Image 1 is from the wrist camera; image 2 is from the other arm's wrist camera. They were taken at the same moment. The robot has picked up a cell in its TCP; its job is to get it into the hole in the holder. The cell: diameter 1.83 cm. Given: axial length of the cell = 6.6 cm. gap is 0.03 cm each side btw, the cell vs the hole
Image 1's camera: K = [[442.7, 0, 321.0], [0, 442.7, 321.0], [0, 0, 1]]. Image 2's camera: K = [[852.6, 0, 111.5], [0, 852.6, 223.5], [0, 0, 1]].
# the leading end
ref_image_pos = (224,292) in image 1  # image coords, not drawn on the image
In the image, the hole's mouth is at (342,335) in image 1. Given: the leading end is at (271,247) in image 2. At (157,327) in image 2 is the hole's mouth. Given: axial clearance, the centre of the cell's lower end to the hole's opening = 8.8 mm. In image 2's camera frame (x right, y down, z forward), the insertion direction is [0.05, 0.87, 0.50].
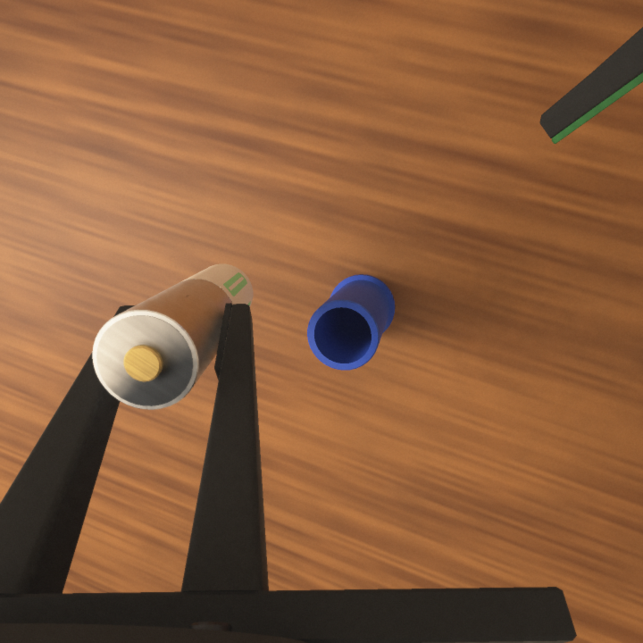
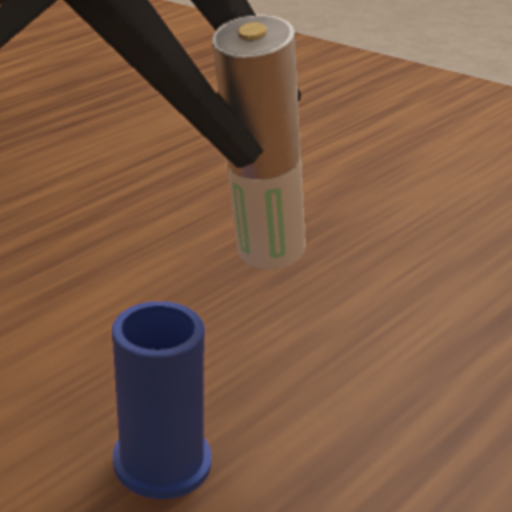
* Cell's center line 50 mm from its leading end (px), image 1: (172,337)
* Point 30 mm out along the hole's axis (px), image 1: (321,366)
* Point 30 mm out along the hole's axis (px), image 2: (154,225)
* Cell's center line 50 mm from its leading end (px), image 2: (257,91)
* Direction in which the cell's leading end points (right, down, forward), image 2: [0.18, 0.75, 0.64]
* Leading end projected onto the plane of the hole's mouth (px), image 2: (269,274)
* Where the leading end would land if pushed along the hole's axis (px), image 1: (235,288)

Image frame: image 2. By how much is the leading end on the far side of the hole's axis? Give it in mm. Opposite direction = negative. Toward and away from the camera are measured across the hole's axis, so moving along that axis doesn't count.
25.6

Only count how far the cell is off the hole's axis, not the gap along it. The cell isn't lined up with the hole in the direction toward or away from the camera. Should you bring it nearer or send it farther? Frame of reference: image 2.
Nearer

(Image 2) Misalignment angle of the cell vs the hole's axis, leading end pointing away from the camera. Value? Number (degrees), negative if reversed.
11

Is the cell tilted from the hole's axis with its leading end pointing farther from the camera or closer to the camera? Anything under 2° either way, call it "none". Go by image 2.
Farther

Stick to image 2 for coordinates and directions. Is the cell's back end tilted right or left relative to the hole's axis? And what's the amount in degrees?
Left, 6°

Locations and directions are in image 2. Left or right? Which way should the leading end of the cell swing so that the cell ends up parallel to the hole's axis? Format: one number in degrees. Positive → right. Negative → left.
-6

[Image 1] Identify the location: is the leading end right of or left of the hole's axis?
Left

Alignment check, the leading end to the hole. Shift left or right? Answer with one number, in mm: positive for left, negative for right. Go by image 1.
-36.3
